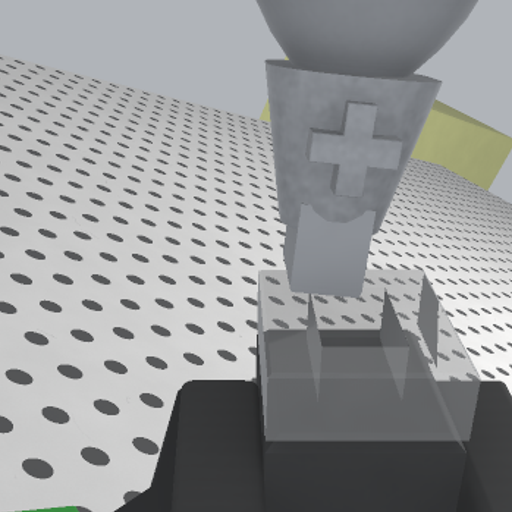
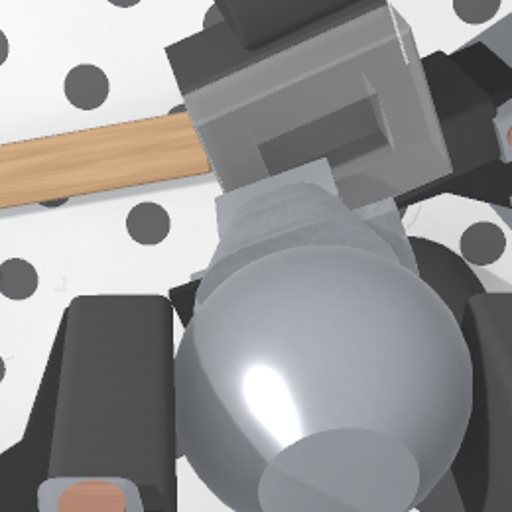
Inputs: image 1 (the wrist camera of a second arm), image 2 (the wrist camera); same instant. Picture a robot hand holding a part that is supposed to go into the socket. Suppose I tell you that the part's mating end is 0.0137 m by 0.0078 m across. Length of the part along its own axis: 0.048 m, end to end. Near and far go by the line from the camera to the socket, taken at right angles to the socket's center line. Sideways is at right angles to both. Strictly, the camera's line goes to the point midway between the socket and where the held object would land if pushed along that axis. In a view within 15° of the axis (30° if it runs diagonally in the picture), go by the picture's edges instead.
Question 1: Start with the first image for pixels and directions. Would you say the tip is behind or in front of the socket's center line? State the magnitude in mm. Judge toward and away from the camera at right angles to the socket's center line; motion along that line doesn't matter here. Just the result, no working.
7 mm behind
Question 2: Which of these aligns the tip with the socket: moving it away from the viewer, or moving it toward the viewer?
Toward
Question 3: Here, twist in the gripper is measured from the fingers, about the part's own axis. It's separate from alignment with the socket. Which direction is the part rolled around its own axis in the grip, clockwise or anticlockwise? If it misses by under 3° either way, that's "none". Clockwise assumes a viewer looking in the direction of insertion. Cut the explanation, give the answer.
Anticlockwise
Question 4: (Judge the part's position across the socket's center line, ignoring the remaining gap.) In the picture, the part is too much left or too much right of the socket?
Too much left
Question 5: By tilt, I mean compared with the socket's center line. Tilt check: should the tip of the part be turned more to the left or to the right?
right
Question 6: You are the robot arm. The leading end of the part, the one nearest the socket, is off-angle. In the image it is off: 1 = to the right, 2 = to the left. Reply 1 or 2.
2
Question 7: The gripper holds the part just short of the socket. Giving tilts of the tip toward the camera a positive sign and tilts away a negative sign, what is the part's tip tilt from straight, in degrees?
+7°
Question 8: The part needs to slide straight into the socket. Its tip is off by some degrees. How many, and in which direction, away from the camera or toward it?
7 degrees, toward the camera.
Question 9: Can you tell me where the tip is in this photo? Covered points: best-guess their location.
(318, 277)
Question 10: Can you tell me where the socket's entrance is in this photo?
(355, 314)
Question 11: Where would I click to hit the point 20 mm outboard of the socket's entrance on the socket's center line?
(373, 126)
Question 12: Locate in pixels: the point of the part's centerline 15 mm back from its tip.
(338, 144)
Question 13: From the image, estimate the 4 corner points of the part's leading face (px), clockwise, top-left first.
(283, 259), (343, 264), (358, 298), (290, 291)
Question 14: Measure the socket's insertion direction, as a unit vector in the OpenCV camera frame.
[0.01, 0.85, 0.52]
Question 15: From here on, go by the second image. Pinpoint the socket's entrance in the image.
(327, 150)
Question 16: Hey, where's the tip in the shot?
(280, 203)
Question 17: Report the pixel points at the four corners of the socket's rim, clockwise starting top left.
(256, 145), (376, 92), (397, 154), (281, 204)
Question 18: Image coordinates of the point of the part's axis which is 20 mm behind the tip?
(299, 294)
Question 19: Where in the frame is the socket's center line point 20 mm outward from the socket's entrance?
(380, 241)
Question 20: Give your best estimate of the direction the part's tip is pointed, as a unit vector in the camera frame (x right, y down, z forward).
[0.00, -0.53, 0.85]
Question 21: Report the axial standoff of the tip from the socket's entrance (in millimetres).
1
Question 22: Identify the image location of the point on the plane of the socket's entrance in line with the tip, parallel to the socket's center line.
(278, 197)
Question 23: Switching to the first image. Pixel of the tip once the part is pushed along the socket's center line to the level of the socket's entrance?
(318, 287)
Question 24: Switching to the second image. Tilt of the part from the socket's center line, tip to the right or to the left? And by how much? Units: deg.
6° right
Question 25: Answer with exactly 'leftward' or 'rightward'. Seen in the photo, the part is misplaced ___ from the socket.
leftward
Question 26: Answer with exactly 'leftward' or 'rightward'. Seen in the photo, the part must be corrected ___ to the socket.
rightward
